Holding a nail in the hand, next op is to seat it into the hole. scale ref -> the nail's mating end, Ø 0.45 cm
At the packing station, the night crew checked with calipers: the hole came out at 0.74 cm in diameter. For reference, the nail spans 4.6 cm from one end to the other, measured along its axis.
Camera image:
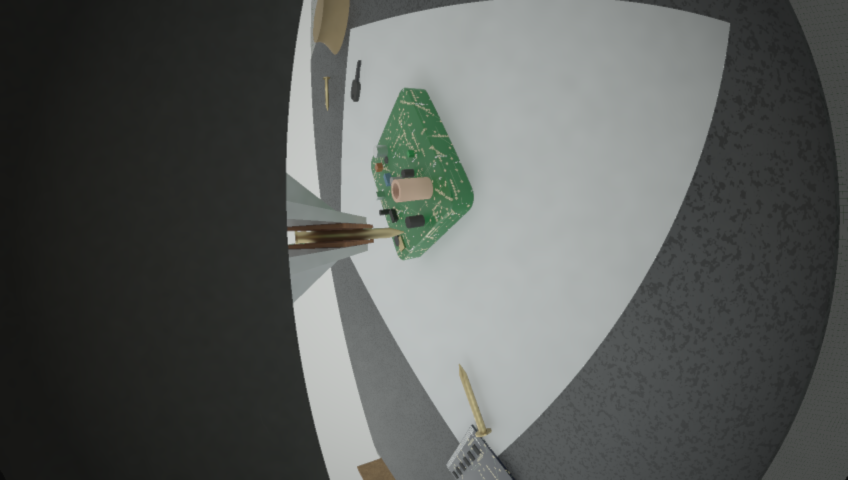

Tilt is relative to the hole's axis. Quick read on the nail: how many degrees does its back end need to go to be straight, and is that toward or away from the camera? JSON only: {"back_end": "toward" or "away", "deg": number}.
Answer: {"back_end": "toward", "deg": 3}
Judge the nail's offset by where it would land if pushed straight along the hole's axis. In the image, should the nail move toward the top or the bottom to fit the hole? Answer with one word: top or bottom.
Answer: top
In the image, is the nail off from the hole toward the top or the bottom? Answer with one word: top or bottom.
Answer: bottom
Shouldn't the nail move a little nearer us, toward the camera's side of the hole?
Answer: No
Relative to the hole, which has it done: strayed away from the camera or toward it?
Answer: toward
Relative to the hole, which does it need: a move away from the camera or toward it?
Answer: away
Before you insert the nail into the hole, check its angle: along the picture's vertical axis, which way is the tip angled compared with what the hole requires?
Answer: Down
